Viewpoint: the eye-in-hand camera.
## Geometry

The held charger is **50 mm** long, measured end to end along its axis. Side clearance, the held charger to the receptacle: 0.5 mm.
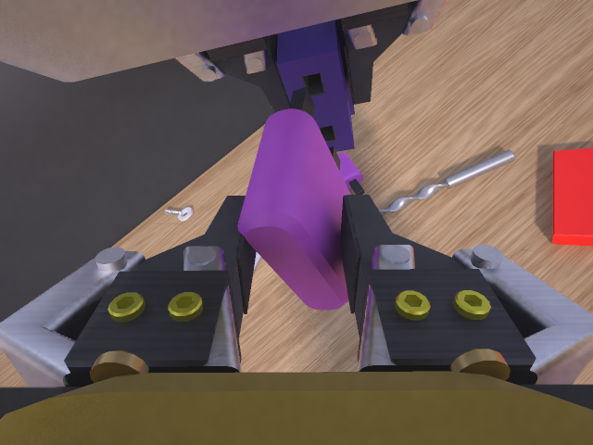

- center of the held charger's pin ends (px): (318, 127)

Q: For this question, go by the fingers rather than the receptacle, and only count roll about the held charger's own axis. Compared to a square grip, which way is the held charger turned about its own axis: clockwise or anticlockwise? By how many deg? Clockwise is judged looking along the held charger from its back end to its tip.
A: 24° anticlockwise
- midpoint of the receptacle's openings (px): (320, 112)
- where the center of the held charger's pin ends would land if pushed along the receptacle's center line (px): (317, 100)

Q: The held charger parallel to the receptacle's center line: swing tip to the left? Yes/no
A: yes

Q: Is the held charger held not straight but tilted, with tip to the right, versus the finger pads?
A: yes
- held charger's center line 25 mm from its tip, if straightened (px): (322, 197)

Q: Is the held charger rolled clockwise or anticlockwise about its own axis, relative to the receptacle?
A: anticlockwise

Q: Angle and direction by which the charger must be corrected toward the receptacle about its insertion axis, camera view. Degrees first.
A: 11° clockwise

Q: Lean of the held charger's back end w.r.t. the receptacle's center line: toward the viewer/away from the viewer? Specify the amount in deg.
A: 8° toward
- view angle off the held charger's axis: 38°

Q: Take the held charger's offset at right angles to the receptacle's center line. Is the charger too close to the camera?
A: Yes.

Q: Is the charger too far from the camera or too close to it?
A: Too close to the camera, by 5.0 mm.
